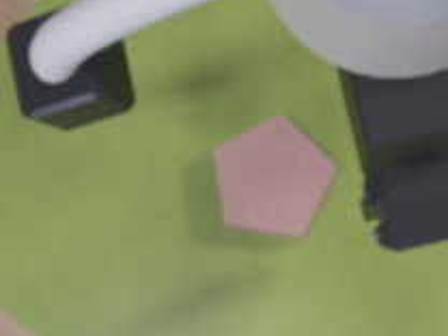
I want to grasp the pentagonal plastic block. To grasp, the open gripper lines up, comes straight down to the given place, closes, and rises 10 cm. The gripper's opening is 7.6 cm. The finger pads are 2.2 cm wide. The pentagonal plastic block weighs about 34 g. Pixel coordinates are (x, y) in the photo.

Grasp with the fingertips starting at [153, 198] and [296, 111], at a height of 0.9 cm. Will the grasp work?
Yes.
